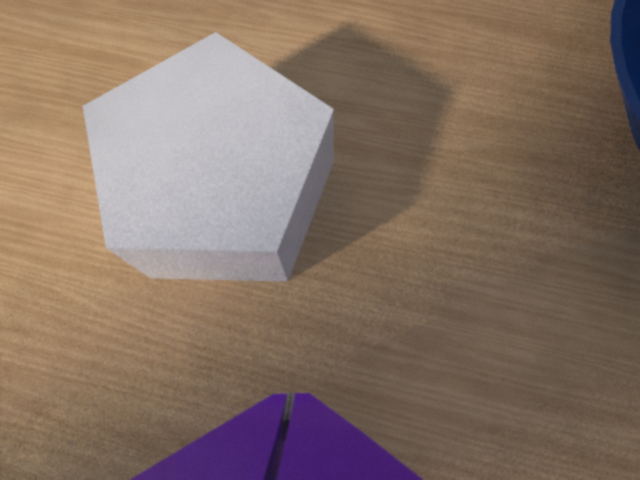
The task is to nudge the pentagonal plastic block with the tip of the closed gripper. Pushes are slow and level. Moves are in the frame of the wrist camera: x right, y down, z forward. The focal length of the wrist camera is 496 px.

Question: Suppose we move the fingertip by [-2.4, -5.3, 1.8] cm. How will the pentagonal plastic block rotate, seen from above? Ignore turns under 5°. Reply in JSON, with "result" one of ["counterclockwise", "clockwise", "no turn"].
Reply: {"result": "no turn"}
